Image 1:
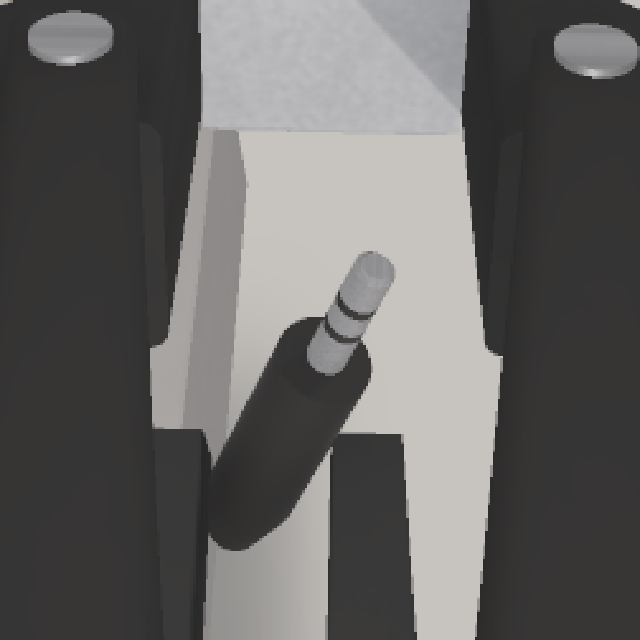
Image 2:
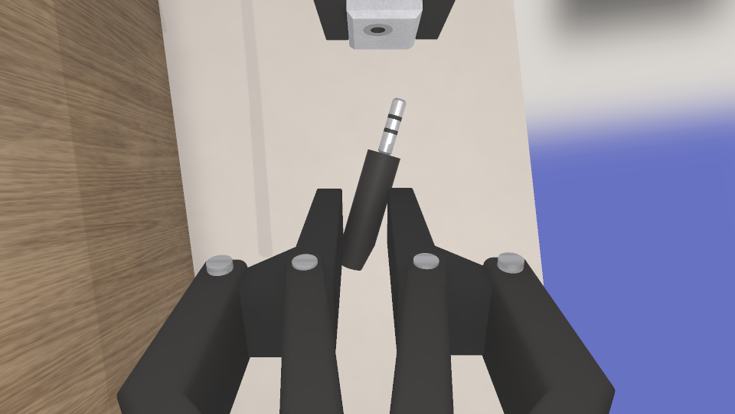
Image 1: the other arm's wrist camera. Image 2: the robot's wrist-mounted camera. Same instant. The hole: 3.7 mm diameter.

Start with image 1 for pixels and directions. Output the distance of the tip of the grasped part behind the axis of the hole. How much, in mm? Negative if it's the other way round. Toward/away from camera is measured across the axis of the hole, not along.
-1

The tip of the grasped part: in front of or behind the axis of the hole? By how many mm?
in front, 1 mm

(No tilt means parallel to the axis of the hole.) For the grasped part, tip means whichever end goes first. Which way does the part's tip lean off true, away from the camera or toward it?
Toward

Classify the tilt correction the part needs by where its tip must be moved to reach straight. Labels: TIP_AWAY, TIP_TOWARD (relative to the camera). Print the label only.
TIP_AWAY

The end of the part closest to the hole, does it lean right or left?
It leans right.

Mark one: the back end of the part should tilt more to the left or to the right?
right

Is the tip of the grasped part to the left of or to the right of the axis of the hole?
right

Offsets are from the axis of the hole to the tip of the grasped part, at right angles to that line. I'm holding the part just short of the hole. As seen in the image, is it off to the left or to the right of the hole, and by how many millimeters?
To the right, 5 mm

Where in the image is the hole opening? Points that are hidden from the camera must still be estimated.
[314, 75]

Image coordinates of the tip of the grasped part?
[376, 266]

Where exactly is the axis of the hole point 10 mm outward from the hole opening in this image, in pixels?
[312, 176]

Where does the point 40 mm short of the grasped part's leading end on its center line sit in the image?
[243, 505]

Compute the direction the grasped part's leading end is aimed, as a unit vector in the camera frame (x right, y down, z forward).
[0.30, -0.70, -0.65]

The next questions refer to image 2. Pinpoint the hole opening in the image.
[377, 30]

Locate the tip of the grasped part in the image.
[400, 99]

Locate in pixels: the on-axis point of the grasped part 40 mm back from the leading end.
[355, 252]

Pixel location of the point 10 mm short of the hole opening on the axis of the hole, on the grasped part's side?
[378, 69]

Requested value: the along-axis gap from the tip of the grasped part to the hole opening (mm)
18 mm

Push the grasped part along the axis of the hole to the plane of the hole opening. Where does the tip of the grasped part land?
[399, 27]

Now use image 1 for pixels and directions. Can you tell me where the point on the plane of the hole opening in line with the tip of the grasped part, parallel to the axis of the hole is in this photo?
[385, 88]

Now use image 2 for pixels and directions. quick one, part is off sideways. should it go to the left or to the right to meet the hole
to the left

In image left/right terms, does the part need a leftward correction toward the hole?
Yes
